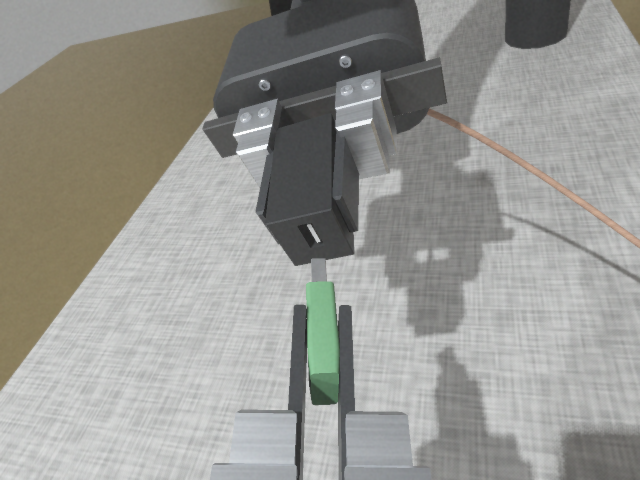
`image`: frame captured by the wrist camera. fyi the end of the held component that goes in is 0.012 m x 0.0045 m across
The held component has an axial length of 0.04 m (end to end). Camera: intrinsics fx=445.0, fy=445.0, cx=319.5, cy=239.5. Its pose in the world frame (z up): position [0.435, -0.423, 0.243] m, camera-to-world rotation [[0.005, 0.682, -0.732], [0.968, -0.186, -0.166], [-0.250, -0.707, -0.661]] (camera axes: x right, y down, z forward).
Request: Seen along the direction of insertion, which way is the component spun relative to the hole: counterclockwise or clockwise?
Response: It's spun clockwise.
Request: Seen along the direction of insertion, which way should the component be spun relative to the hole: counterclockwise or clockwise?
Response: It should be spun counterclockwise.
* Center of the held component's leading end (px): (318, 271)
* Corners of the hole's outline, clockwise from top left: (296, 225), (311, 222), (324, 245), (310, 248)
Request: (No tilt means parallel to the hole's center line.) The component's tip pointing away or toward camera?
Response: away
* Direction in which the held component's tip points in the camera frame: [-0.04, -0.69, 0.72]
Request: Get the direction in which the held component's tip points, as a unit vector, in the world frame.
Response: [-1.00, -0.04, 0.02]
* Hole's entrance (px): (311, 235)
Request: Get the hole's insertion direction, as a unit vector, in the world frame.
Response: [-0.99, 0.06, 0.14]
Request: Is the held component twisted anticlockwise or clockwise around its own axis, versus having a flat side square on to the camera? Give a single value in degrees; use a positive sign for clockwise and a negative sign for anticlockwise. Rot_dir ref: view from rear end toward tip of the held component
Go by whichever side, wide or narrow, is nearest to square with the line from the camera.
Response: 1.9
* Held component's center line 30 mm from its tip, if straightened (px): (316, 362)
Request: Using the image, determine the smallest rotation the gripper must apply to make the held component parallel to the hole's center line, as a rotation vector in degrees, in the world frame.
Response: [0, 7, -5]
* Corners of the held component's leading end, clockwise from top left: (310, 258), (325, 257), (325, 283), (311, 284)
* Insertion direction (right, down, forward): [0.01, -0.79, 0.62]
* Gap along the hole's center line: 13 mm
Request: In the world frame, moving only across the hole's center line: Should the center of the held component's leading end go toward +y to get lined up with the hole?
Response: No
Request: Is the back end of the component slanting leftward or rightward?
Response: It slants rightward.
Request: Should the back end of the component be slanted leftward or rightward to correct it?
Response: It should be slanted leftward.
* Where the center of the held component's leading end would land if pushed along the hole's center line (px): (318, 239)
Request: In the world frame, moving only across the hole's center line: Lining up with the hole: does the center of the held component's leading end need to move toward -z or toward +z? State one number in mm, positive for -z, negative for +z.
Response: -2
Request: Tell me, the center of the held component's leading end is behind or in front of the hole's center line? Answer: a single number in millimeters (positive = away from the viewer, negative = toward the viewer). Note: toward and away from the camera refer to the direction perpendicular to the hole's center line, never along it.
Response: 2
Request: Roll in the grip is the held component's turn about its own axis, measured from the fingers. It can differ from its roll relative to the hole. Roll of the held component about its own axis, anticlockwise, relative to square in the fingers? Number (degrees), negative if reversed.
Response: 0.2
